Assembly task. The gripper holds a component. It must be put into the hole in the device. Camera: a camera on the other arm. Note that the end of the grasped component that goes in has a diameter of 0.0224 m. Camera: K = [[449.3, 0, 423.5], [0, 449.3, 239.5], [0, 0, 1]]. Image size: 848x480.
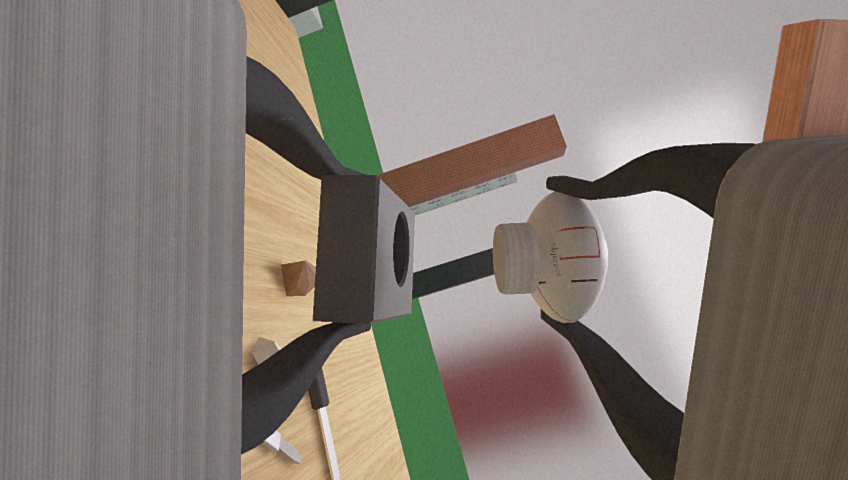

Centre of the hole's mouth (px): (401, 249)
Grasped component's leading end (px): (498, 259)
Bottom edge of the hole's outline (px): (401, 284)
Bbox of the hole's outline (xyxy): [393, 214, 408, 283]
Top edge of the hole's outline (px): (402, 214)
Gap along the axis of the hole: 31.2 mm
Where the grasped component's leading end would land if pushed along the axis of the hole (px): (402, 257)
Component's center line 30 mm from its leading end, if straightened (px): (598, 261)

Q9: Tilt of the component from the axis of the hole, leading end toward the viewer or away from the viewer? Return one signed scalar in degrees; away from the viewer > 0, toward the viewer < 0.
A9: -11

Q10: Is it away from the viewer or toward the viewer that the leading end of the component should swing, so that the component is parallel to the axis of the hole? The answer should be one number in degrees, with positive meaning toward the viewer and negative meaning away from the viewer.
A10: -11

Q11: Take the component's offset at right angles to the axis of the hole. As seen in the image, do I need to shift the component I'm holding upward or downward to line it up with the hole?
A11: upward

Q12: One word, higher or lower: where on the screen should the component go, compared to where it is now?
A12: higher

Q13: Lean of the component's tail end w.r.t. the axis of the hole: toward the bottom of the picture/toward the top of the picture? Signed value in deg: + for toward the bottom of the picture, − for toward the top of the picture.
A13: -4

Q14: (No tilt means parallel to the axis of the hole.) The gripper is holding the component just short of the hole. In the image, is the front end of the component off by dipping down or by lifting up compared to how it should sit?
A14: down
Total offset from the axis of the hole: 2.7 mm
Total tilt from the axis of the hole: 12°
